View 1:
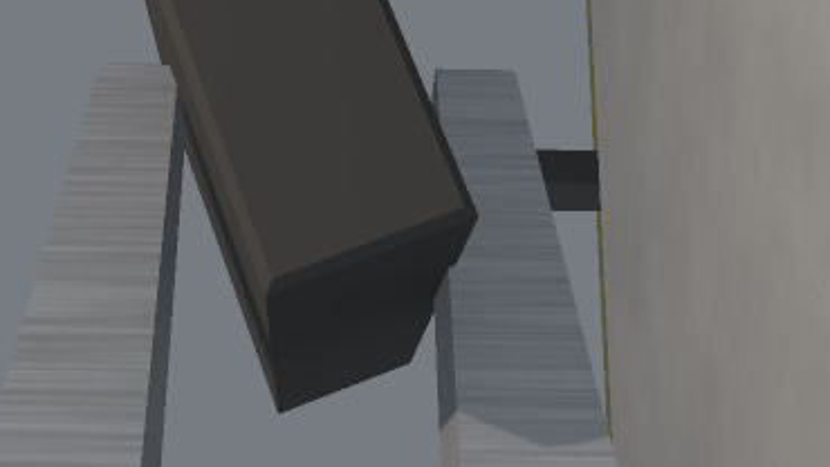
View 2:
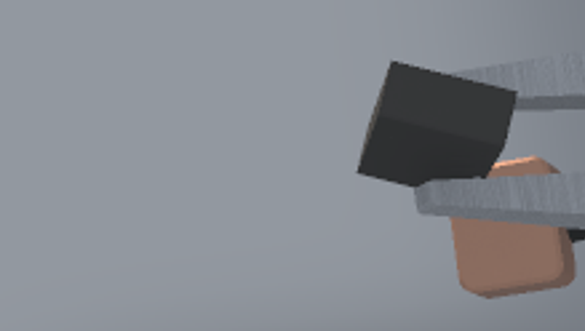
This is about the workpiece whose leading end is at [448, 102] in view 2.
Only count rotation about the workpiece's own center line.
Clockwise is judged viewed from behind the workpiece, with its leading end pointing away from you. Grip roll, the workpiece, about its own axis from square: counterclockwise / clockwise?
Counterclockwise
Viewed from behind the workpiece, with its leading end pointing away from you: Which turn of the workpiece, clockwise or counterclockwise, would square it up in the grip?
Clockwise
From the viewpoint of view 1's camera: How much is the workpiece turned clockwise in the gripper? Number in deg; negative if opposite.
-21
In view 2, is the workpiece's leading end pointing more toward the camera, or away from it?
Toward
